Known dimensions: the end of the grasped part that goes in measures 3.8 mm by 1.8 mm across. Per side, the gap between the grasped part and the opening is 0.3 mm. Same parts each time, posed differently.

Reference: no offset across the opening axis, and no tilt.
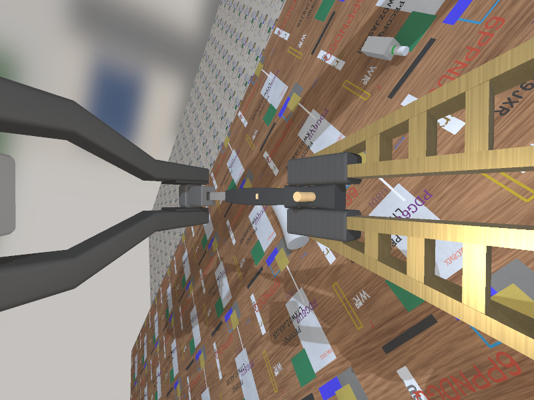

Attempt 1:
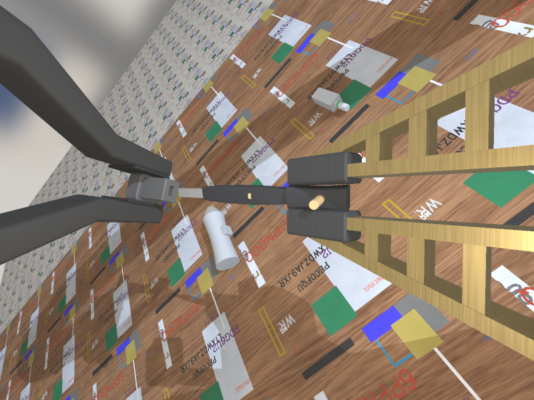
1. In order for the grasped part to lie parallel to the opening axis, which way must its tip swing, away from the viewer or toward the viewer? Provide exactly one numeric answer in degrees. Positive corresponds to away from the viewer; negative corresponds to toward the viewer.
0
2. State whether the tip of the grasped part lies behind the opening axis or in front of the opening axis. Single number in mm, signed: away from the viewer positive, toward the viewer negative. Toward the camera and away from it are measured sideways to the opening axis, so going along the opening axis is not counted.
1.4
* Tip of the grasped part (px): (180, 192)
